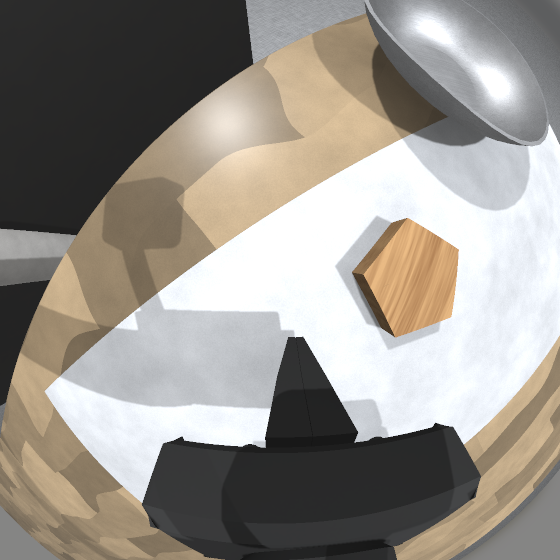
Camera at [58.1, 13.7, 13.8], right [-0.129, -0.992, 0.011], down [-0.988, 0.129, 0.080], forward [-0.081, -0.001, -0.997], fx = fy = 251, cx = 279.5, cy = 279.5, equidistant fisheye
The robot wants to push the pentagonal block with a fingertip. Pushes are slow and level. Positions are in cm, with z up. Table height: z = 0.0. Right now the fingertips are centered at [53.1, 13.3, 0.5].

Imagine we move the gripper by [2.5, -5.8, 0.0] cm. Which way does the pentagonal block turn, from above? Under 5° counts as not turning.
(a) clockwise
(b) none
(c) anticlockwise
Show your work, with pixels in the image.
The push goes from [295, 348] to [389, 290].
In the image, it goes mostly right.
The center of mass is at [410, 278]. Projected to the push's height, it's at [406, 277].
The push's line passes through the center of mass.
Pushing right, through the center of mass, slides it with almost no turn.
Answer: b
